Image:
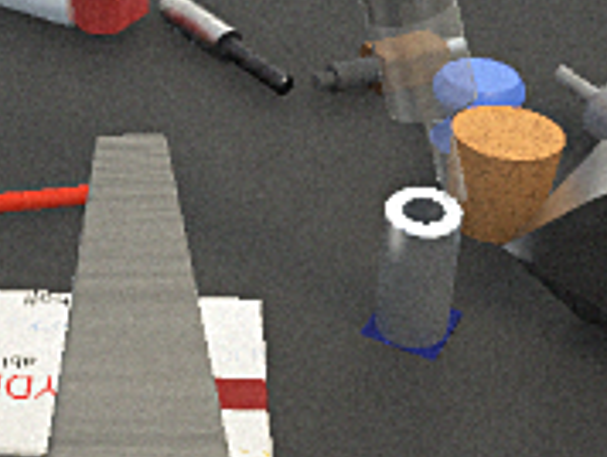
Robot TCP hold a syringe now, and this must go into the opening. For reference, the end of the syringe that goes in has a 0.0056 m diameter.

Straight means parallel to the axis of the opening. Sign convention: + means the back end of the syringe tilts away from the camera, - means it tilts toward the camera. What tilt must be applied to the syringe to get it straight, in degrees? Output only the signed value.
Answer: -8
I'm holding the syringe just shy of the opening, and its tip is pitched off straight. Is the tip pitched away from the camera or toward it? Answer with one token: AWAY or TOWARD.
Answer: TOWARD
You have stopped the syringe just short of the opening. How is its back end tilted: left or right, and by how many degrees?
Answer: Left, 18°
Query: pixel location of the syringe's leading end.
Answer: (456, 199)
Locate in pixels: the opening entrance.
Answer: (423, 210)
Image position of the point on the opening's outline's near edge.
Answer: (422, 224)
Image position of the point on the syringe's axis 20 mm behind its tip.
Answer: (434, 111)
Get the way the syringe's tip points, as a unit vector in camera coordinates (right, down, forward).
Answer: [0.32, 0.86, 0.39]
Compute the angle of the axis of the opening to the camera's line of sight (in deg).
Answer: 51
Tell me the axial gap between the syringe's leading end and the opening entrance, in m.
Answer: 0.005
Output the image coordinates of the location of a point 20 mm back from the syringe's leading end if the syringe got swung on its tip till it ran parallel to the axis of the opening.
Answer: (466, 118)
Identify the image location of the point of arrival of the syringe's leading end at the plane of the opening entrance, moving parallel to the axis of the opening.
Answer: (453, 217)
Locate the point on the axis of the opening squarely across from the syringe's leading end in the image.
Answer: (425, 192)
